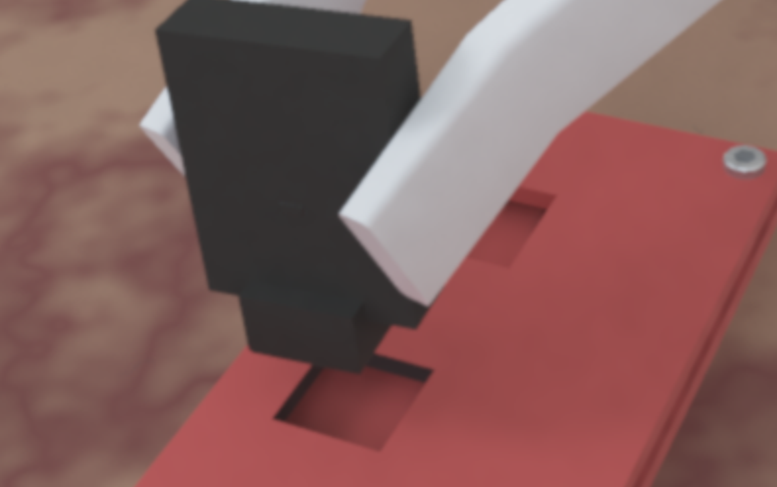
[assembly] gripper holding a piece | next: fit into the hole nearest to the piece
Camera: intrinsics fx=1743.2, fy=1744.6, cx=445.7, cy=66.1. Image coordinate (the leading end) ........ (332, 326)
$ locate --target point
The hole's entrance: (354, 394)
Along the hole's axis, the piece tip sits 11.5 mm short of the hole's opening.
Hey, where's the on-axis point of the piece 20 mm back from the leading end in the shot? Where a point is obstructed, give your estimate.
(310, 197)

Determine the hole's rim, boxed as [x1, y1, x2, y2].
[271, 340, 435, 452]

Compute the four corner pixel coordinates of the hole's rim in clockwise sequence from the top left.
(329, 340), (435, 369), (380, 452), (271, 419)

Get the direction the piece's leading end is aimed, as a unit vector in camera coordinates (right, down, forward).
[0.10, 0.86, 0.50]

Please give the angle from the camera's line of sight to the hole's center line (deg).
46.3°

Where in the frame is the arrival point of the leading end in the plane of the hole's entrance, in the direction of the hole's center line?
(341, 393)

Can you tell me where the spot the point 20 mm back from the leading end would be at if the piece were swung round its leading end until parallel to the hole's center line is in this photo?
(314, 202)

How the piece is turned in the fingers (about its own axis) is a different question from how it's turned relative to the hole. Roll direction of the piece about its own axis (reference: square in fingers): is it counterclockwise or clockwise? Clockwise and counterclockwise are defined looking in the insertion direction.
counterclockwise

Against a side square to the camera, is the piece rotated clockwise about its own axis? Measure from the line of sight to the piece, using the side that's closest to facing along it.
yes

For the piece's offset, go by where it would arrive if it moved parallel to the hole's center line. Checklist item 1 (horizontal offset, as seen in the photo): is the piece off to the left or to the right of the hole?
Left

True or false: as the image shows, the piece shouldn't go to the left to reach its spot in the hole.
True

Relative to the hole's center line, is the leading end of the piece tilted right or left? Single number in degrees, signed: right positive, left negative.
1.0

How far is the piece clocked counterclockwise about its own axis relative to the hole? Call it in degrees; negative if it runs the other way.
3.0

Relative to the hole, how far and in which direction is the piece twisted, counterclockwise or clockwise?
It's twisted 3.0° counterclockwise.

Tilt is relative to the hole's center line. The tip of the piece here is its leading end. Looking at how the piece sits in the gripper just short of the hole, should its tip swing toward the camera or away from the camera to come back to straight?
Its tip should swing 3.3° away from the camera.

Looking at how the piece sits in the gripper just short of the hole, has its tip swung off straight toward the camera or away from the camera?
Its tip has swung 3.3° toward the camera.

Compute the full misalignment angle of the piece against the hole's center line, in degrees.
3.4°
